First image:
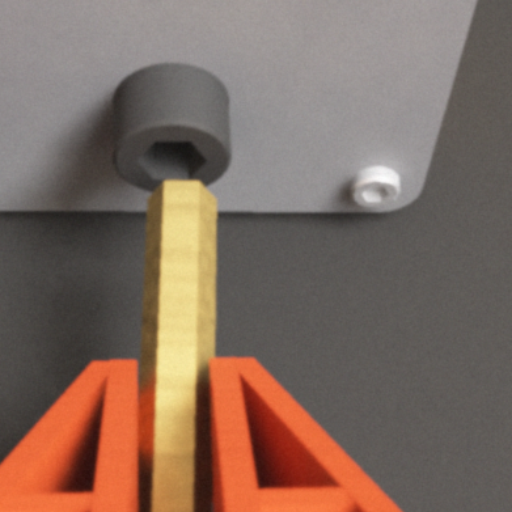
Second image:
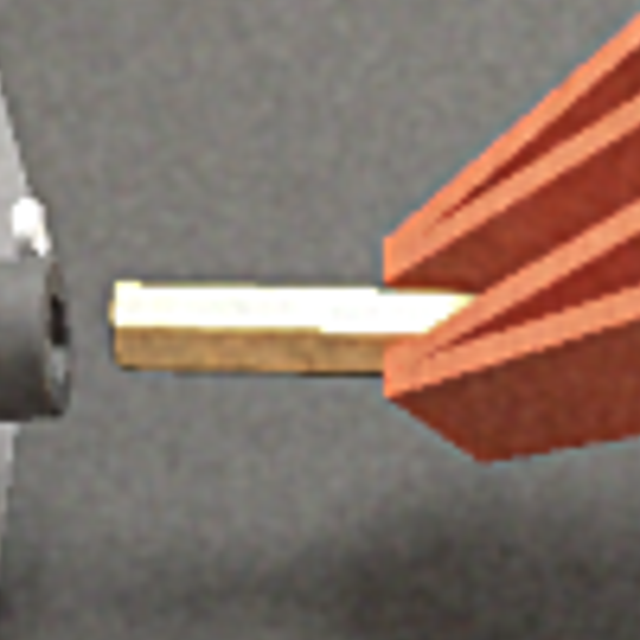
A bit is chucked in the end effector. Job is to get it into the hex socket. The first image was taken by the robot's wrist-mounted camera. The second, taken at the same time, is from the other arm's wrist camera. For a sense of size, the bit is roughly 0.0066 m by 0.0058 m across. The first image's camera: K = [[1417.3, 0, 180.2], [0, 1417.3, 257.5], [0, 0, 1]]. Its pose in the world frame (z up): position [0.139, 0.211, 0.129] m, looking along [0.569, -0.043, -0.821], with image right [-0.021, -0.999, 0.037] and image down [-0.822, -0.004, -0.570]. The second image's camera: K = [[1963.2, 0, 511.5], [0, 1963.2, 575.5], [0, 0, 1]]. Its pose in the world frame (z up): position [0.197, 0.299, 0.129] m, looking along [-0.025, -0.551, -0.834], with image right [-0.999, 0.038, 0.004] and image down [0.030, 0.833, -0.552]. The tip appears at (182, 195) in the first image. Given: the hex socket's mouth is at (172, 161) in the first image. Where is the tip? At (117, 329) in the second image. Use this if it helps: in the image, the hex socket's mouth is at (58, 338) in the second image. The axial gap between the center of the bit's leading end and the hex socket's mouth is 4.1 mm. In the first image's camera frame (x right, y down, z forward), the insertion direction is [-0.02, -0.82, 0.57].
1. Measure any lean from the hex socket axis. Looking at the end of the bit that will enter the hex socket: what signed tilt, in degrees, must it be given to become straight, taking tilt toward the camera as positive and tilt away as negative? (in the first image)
-2°
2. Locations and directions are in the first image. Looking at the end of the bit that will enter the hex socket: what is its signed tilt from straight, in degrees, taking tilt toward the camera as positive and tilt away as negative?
2°
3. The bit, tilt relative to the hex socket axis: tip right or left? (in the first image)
right
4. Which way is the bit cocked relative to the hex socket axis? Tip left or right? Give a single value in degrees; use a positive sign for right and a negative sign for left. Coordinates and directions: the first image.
3
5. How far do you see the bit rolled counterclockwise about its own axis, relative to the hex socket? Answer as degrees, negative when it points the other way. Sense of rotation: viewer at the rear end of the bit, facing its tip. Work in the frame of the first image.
2
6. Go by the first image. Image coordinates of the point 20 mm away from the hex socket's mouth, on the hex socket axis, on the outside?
(176, 335)
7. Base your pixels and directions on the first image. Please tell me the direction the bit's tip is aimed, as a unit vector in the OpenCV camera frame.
[0.02, -0.84, 0.55]
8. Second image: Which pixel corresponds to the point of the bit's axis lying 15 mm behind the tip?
(324, 334)
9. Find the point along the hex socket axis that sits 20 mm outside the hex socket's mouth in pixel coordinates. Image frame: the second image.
(335, 331)
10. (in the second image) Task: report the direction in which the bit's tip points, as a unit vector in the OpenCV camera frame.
[-1.00, -0.02, -0.03]
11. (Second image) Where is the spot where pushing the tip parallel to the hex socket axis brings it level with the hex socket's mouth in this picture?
(59, 330)
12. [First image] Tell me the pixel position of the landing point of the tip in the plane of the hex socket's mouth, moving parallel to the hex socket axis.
(181, 162)
